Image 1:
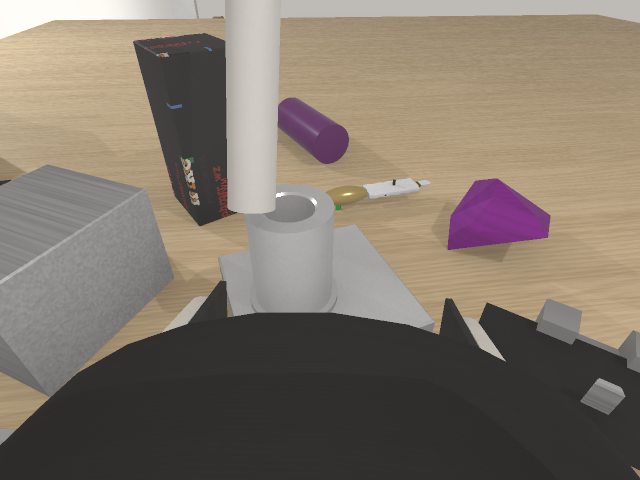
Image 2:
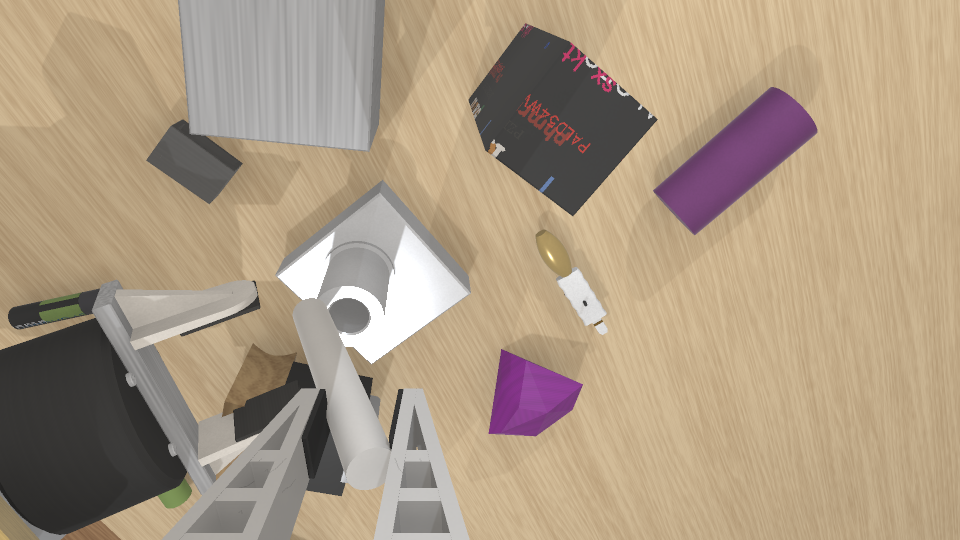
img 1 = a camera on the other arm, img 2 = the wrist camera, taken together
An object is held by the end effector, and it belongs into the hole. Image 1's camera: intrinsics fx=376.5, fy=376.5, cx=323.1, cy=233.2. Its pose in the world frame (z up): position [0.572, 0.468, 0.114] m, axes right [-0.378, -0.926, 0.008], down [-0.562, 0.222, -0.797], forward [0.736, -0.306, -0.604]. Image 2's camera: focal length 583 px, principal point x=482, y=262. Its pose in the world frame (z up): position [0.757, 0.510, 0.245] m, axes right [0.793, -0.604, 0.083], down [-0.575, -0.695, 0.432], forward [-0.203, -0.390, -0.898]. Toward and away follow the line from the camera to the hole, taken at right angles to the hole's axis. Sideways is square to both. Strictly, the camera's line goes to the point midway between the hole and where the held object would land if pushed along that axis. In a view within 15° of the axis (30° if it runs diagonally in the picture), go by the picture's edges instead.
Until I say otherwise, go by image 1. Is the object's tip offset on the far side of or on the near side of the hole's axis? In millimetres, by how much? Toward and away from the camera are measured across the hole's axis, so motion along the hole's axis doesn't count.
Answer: 9 mm to the near side
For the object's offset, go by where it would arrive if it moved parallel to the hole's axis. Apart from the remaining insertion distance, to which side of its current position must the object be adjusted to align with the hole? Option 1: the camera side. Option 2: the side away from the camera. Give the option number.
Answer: 2
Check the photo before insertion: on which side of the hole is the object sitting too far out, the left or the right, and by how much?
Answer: The left, 10 mm
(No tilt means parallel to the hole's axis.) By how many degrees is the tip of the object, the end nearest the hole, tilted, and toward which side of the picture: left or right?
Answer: 6.2° to the left
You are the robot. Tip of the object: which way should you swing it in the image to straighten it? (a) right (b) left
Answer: a
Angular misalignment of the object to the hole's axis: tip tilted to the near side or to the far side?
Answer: Near side
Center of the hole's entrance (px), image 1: x=289, y=206
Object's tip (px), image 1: x=251, y=207
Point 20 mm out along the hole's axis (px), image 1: x=285, y=141
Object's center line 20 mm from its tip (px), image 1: x=252, y=128
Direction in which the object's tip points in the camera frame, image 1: [-0.06, 0.95, 0.30]
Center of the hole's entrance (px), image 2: x=348, y=317
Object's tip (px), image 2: x=310, y=313
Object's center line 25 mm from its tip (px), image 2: x=323, y=347
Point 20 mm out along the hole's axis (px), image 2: x=341, y=347
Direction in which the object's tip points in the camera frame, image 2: [-0.42, -0.36, 0.83]
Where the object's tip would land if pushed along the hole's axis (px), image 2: x=313, y=304
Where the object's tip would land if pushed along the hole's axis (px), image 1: x=254, y=226
